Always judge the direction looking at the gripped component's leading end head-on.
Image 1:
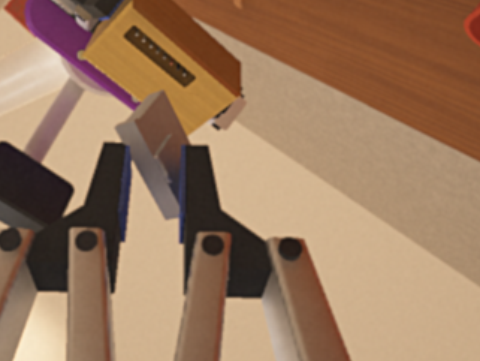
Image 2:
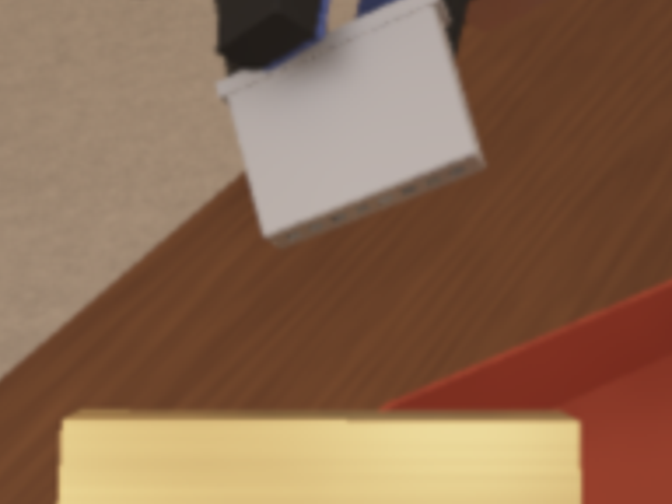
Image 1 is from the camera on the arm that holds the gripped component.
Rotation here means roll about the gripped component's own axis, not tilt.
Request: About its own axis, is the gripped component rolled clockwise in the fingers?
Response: Yes
